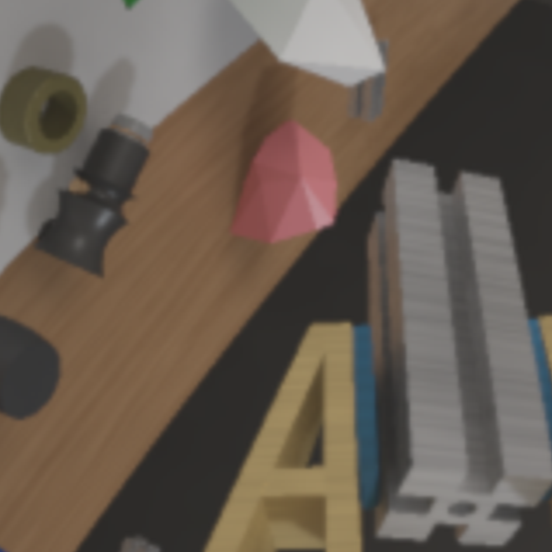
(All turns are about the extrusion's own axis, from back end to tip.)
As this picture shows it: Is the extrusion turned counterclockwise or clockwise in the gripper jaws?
clockwise
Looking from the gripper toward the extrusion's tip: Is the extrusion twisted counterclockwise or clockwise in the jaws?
clockwise
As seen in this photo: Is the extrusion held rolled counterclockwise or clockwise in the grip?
clockwise
